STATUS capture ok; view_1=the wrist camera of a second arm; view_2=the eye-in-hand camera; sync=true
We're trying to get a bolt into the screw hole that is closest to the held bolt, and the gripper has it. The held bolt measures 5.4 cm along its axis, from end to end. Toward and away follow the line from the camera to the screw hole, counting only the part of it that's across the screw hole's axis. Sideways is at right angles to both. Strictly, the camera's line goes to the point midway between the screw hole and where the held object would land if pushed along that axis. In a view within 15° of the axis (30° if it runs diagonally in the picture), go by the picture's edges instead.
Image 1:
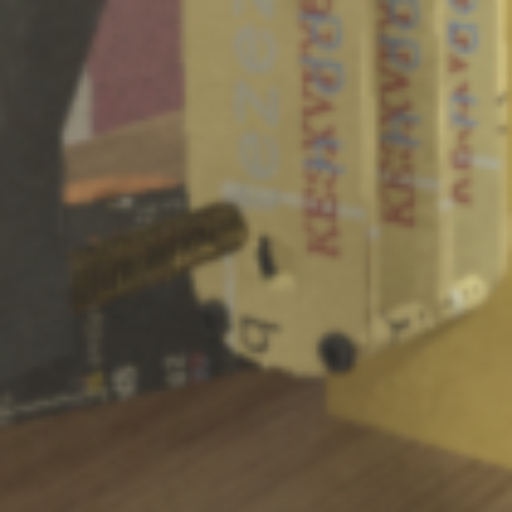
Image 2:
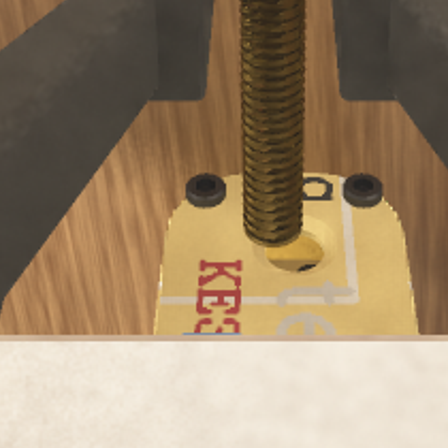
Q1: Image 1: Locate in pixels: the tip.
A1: (229, 225)

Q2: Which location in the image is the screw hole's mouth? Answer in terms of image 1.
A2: (267, 263)

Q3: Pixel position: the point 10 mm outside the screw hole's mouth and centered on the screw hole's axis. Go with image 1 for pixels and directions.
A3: (222, 281)

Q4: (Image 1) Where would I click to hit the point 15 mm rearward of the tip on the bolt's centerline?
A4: (155, 252)

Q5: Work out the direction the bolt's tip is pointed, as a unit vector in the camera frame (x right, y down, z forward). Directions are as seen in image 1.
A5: [0.66, -0.12, 0.74]

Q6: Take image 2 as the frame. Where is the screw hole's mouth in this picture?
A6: (294, 244)

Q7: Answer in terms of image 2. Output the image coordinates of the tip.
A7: (272, 228)

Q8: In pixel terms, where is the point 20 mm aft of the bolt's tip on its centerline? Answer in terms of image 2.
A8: (272, 104)

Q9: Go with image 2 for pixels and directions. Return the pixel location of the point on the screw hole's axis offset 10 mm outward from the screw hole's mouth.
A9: (295, 189)

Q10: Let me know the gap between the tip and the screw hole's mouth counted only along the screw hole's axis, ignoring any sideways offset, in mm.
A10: 11.5

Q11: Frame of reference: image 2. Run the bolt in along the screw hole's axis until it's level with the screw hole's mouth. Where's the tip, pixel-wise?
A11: (272, 292)

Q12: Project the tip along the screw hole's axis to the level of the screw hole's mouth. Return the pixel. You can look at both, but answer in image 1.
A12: (282, 206)

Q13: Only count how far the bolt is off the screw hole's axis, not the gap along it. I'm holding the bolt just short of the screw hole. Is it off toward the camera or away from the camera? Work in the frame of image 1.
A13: It's off toward the camera.

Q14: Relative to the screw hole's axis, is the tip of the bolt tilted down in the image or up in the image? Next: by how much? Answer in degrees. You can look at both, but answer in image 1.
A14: 0 degrees

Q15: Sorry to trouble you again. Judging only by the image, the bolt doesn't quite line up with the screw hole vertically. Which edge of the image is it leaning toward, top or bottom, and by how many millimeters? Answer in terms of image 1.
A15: Top, 7.1 mm

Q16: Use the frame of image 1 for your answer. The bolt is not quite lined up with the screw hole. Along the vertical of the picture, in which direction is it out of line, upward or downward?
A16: Upward

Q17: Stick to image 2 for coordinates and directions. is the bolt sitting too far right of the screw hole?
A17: no

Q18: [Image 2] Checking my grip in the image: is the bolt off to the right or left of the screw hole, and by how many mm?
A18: Left, 3.0 mm

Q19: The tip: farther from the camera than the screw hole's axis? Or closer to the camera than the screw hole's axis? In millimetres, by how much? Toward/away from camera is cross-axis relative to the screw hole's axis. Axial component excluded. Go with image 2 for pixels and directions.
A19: 9.3 mm closer

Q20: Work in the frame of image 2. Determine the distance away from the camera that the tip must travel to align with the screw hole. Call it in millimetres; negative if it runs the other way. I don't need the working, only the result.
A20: 9.3
